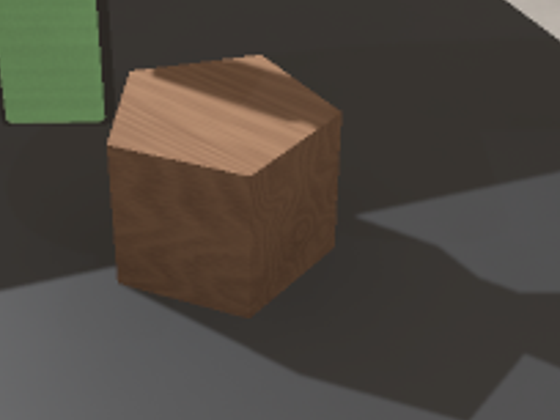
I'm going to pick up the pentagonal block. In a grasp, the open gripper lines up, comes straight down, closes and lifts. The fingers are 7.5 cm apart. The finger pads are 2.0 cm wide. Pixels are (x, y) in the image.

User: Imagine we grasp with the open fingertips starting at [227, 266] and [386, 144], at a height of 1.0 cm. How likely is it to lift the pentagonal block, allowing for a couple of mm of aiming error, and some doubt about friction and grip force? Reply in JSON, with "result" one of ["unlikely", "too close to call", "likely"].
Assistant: {"result": "unlikely"}
